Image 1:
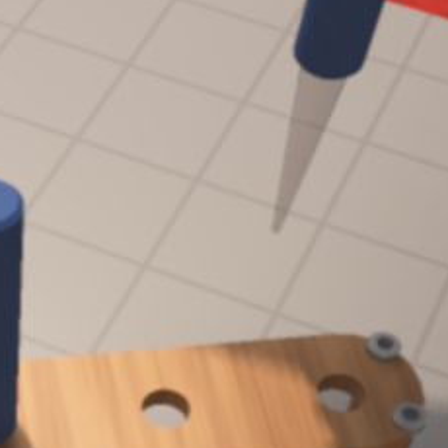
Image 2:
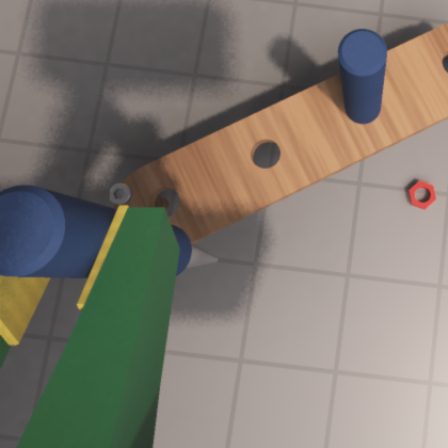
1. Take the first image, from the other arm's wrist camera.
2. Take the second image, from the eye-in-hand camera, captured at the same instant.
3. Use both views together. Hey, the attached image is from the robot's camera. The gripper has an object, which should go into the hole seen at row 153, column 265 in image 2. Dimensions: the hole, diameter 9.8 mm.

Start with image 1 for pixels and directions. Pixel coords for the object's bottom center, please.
[275, 230]
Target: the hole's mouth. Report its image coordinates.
[165, 408]
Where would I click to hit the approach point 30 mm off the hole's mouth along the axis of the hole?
[186, 301]
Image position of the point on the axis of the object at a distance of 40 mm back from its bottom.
[327, 60]
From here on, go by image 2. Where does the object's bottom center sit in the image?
[215, 259]
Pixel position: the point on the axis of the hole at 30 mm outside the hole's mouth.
[248, 136]
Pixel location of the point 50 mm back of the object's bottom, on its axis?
[149, 249]
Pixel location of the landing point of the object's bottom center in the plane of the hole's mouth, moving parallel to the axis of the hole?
[230, 259]
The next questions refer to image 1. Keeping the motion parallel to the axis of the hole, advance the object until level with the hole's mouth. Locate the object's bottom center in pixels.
[257, 301]
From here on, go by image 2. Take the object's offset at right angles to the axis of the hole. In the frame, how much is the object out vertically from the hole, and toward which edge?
34.1 mm, toward the bottom edge
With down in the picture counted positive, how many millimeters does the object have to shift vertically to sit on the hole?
-34.1 mm
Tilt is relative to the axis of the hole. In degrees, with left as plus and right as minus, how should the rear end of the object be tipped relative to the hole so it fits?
-2°
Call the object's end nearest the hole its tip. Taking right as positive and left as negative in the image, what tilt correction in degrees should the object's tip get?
-2°
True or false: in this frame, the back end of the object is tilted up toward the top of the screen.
True
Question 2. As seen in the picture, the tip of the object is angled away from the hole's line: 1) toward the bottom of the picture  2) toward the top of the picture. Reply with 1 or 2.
1
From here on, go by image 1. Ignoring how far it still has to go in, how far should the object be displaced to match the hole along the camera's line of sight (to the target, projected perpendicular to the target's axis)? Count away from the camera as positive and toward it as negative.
-33.0 mm
